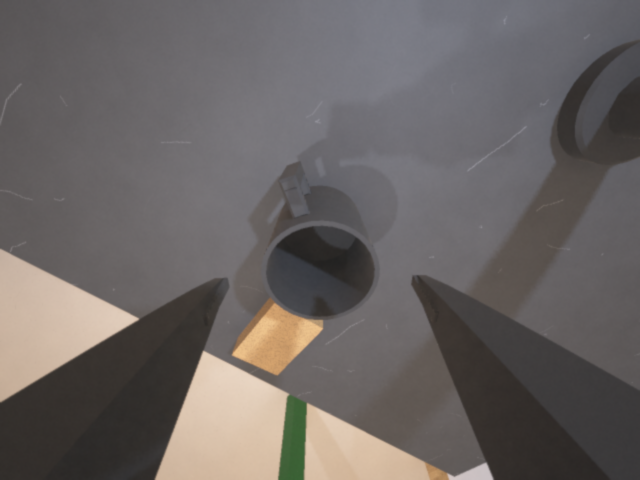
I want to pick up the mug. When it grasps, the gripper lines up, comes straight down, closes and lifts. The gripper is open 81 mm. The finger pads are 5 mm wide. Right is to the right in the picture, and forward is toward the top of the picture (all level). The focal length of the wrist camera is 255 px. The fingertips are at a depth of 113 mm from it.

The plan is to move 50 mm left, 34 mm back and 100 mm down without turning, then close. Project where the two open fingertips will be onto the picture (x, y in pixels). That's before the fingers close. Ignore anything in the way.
(213, 246) and (308, 244)

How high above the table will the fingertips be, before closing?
46 mm

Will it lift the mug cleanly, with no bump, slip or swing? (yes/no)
yes
